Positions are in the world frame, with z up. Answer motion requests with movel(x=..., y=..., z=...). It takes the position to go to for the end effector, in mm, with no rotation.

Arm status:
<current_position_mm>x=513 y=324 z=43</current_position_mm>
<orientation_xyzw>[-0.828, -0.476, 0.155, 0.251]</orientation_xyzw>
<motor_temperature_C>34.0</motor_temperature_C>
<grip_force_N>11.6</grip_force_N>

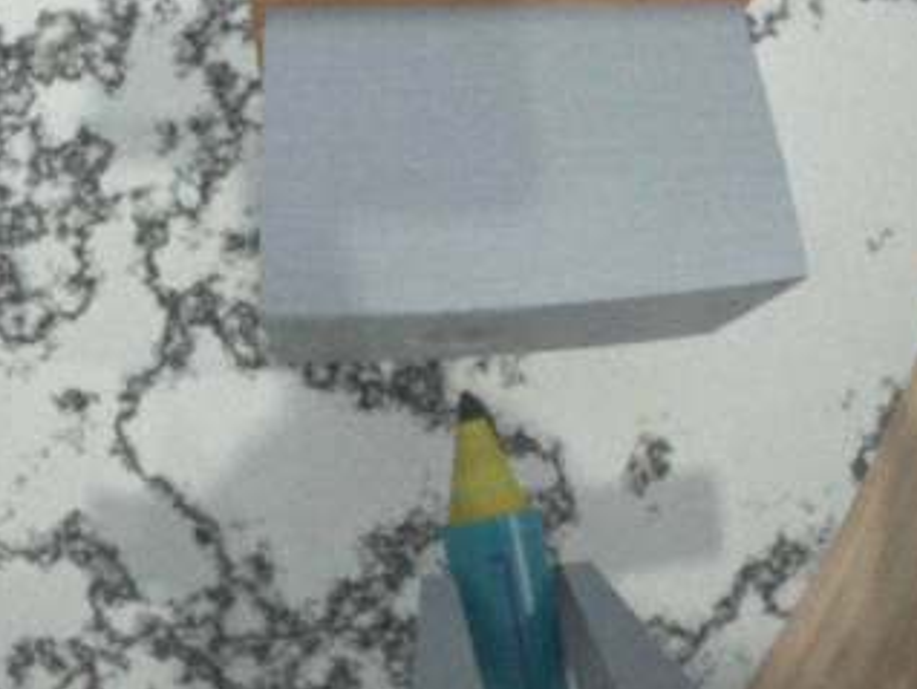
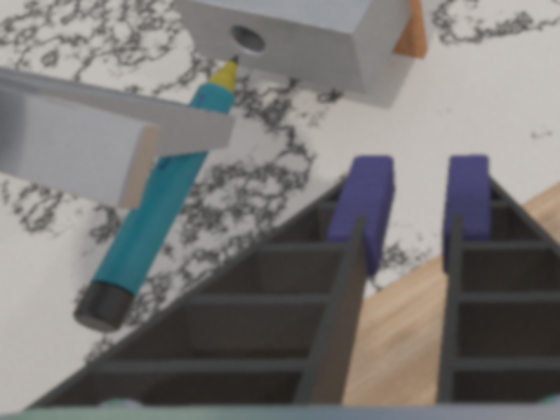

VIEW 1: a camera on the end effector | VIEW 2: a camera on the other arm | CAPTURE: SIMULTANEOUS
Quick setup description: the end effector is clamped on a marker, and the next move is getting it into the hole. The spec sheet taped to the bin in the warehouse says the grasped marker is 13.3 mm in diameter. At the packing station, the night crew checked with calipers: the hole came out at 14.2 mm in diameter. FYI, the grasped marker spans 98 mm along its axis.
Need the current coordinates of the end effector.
x=513 y=324 z=43
